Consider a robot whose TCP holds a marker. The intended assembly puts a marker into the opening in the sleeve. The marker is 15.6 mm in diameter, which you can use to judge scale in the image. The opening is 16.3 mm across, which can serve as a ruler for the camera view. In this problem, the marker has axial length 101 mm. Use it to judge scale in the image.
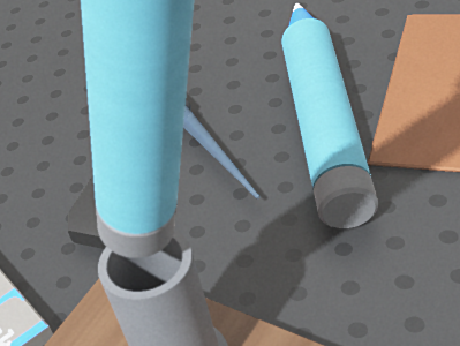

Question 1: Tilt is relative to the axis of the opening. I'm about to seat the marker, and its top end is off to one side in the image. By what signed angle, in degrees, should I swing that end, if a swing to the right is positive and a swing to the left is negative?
-10°

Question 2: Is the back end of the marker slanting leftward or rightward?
It slants rightward.

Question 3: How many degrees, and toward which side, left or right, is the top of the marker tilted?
10 degrees, right

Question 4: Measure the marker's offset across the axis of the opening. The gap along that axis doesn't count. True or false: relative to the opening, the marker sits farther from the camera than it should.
True

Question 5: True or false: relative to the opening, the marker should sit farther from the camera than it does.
False

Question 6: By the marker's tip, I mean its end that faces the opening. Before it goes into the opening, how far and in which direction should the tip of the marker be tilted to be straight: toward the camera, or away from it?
15° toward the camera

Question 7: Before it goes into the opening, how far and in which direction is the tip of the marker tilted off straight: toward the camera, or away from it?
15° away from the camera

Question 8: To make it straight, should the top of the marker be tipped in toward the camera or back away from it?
It should be tipped 15 degrees back away from the camera.

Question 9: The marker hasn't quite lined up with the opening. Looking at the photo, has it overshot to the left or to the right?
It has overshot to the right.
